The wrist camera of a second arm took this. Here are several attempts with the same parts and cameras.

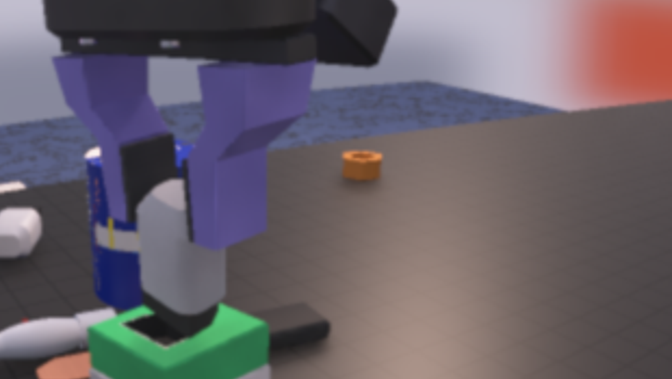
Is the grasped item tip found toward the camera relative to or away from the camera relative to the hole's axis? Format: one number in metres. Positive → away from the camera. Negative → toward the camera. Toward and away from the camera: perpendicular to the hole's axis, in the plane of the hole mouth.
-0.0016
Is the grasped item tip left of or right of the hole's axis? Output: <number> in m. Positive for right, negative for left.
0.0068
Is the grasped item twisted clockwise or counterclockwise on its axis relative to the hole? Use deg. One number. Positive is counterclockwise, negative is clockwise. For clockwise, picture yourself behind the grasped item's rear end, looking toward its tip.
1
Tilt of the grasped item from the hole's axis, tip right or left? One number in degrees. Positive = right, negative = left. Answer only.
0
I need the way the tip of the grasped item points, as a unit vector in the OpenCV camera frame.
[-0.03, 0.83, 0.55]

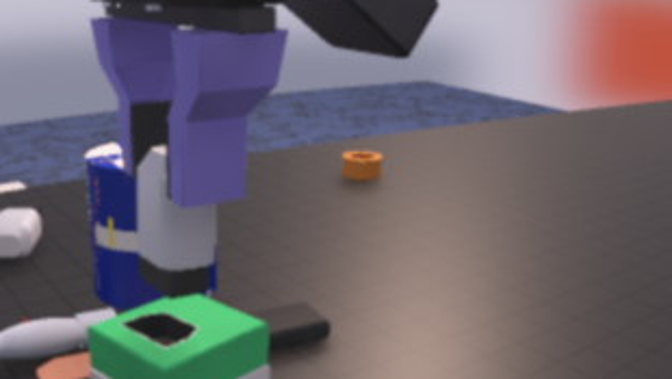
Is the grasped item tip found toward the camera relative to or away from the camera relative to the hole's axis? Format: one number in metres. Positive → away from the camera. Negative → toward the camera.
0.0035
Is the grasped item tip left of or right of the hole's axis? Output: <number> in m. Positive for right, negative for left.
0.0047
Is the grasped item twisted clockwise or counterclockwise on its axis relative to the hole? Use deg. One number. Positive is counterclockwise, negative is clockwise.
-13
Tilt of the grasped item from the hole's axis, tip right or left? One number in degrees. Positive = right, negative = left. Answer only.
-2
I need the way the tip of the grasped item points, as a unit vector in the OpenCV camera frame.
[-0.03, 0.96, 0.27]

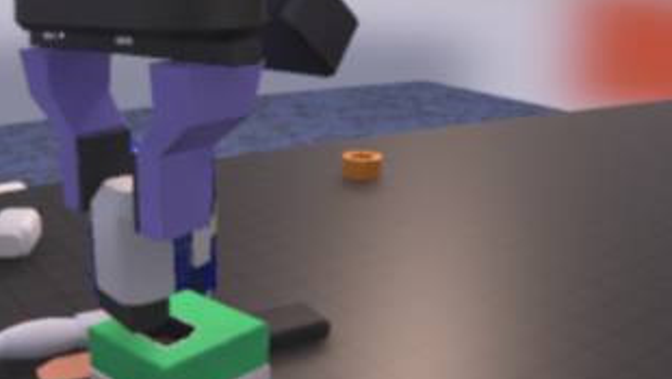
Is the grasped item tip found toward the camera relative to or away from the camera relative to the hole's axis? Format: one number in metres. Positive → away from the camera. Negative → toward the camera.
-0.0006
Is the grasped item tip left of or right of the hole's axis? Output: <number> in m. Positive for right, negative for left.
-0.0073
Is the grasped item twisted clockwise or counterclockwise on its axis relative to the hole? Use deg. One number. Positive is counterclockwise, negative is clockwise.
-10
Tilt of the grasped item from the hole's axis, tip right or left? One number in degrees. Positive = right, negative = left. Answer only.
0
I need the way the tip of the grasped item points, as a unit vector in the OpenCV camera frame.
[0.00, 0.95, 0.32]

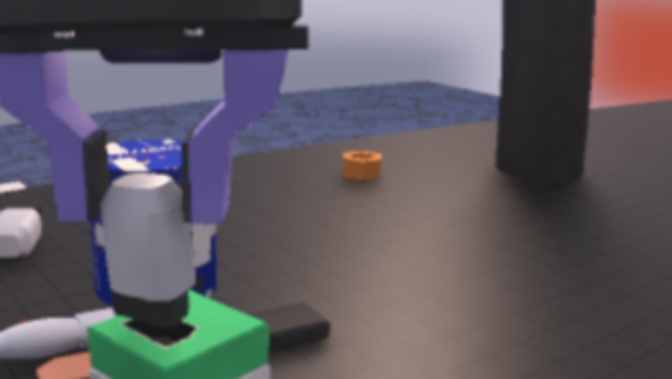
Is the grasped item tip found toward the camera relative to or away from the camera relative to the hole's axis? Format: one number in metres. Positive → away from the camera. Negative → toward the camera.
-0.0013
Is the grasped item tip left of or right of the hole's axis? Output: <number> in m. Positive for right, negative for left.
-0.0015
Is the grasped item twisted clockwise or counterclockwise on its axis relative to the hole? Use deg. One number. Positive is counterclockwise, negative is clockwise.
16
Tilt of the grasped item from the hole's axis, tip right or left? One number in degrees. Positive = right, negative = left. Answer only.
4
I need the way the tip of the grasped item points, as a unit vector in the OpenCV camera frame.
[0.06, 0.93, 0.35]

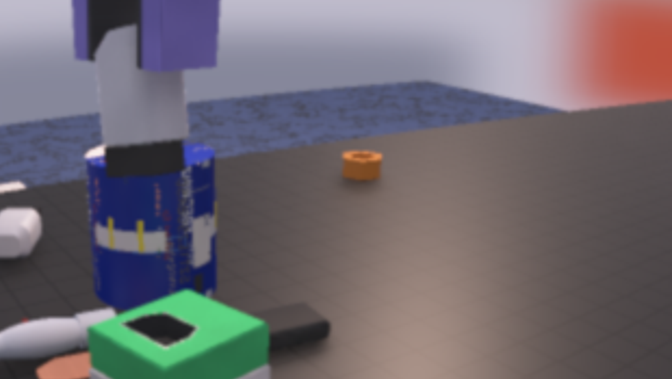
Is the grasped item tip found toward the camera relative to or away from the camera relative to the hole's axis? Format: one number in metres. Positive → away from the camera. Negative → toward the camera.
-0.0014
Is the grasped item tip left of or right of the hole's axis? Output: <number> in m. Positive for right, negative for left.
-0.0017
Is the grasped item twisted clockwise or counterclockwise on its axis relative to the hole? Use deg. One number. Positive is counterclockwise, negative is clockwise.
1
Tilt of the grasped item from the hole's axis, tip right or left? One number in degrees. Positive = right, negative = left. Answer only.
4
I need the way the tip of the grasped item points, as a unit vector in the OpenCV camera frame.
[0.09, 0.99, 0.14]

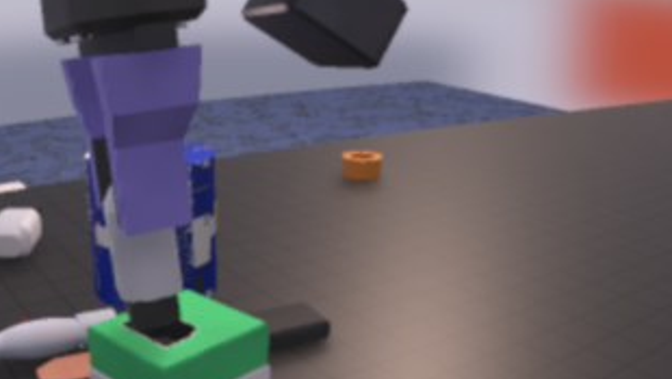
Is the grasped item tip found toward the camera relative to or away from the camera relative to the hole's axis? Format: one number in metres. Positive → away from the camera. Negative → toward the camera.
-0.0014
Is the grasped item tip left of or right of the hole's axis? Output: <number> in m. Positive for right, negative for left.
-0.0024
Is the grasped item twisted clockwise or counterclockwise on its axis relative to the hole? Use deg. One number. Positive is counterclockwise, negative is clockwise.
-30
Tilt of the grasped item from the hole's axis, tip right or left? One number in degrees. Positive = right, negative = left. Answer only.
6
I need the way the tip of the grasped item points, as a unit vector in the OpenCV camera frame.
[0.11, 0.96, 0.25]

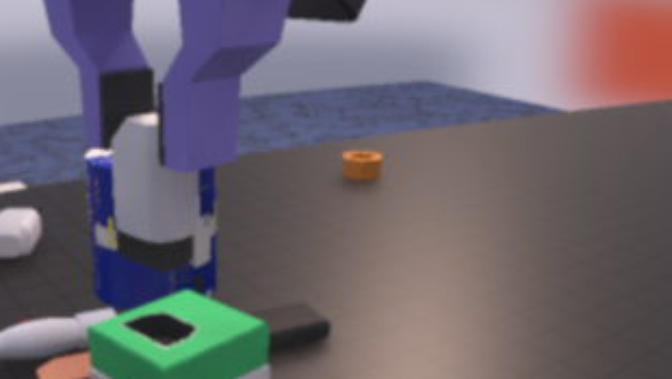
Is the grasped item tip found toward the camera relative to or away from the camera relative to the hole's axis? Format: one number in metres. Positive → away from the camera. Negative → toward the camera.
0.0000
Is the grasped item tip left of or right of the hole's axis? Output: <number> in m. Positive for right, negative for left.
0.0000
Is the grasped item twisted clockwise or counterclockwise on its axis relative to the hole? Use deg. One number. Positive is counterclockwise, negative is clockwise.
0
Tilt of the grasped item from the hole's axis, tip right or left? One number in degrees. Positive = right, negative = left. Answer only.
0
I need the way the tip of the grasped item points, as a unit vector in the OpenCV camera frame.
[0.00, 0.95, 0.32]

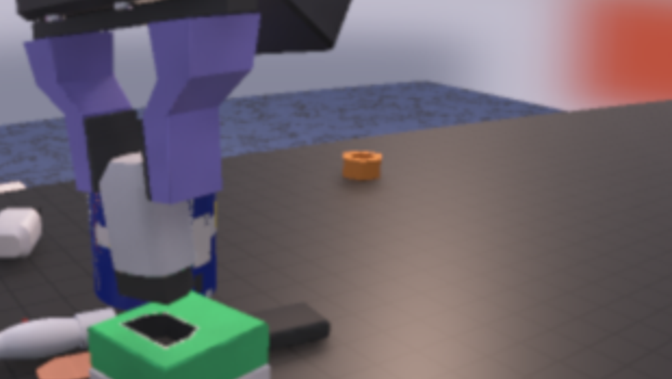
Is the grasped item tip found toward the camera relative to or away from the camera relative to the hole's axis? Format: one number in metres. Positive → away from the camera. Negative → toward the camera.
0.0001
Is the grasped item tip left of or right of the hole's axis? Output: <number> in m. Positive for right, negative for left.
-0.0001
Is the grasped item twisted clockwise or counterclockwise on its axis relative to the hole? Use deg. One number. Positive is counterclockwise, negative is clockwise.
5
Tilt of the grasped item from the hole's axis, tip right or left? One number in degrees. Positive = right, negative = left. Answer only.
7
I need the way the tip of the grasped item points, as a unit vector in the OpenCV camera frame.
[0.12, 0.95, 0.27]
